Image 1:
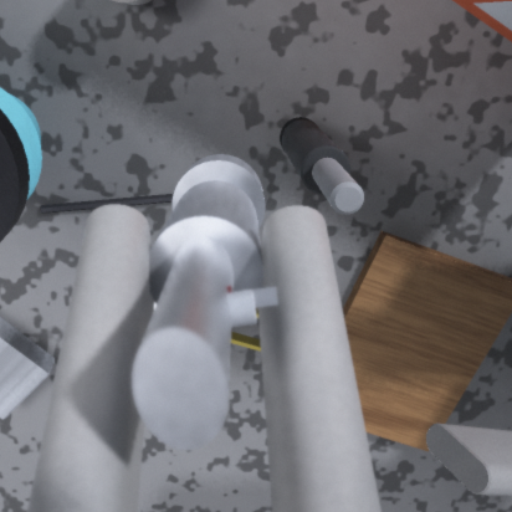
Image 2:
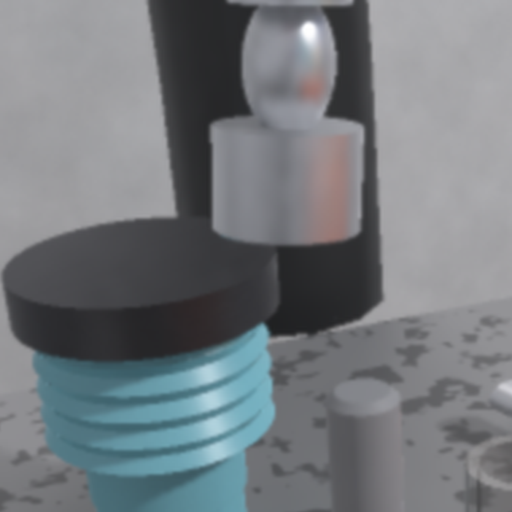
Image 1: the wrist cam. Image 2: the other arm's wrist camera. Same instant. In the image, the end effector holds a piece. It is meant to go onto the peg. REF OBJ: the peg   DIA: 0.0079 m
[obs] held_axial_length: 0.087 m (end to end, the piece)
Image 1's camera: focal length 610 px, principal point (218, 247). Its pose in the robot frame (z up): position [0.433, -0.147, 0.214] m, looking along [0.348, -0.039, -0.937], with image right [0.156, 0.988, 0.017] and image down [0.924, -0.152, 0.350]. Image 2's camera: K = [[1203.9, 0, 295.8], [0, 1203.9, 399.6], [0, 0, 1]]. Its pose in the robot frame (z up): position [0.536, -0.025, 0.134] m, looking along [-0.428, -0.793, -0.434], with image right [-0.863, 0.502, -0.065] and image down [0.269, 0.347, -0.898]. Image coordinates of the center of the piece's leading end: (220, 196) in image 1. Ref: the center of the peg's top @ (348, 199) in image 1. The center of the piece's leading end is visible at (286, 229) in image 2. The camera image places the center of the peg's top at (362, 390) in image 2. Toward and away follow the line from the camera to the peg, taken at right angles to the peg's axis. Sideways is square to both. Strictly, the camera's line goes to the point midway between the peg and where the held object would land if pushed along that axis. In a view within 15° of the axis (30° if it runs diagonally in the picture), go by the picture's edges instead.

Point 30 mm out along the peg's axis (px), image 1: (383, 244)
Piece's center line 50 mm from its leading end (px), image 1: (207, 258)
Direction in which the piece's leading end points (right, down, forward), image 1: [0.04, -0.25, 0.97]
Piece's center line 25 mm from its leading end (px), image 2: (289, 15)
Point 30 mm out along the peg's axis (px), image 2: (349, 101)
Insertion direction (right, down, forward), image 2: [0.06, 0.90, 0.43]
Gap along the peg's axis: 8.9 mm
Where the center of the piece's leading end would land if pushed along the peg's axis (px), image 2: (291, 296)
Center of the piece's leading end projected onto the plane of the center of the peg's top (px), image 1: (219, 185)
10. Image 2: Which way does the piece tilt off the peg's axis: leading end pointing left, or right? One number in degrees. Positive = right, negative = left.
-5
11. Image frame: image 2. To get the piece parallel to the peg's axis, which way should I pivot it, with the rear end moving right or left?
Left
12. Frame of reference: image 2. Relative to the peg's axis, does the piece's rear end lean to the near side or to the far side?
Far side
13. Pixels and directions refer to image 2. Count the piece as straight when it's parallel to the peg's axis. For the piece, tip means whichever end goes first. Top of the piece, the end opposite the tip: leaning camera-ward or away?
Away
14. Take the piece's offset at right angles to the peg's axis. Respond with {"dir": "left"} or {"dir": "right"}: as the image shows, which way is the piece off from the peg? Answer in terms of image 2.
{"dir": "left"}
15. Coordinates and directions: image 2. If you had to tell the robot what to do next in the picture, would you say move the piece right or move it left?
I'd say move it right.
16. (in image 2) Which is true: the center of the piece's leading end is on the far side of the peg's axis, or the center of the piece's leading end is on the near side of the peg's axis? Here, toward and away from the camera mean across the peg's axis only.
Far side
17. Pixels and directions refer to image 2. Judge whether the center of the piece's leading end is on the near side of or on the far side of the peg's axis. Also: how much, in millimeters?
Far side, 28.7 mm
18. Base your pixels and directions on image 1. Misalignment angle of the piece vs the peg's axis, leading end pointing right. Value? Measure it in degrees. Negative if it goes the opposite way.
0
